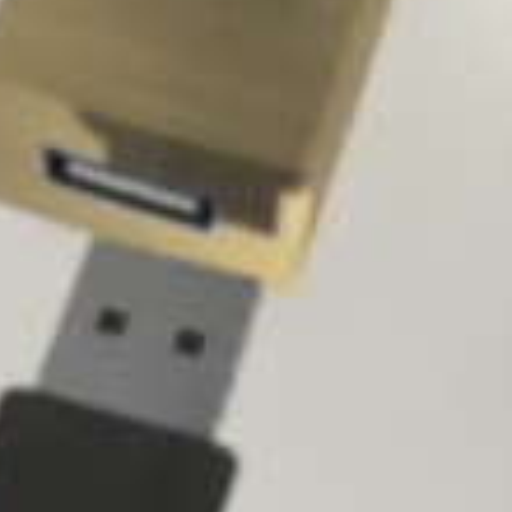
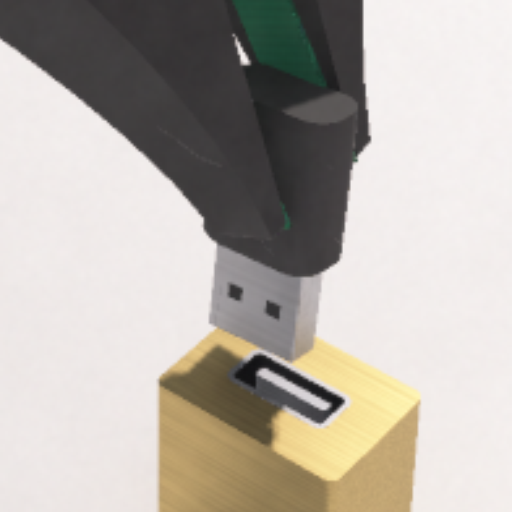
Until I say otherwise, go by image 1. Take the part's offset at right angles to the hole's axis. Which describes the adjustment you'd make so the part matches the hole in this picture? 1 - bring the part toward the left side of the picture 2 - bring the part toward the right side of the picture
1
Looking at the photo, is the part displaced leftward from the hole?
No
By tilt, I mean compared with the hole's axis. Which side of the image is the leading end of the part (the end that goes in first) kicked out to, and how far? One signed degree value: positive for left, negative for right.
5°
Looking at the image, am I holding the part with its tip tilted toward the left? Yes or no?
Yes
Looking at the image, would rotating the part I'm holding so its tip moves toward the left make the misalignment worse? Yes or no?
Yes
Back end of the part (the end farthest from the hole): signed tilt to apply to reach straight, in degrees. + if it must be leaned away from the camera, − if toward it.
-10°
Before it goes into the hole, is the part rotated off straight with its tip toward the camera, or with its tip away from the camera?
It's rotated with its tip toward the camera.
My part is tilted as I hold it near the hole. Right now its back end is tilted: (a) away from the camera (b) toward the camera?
a
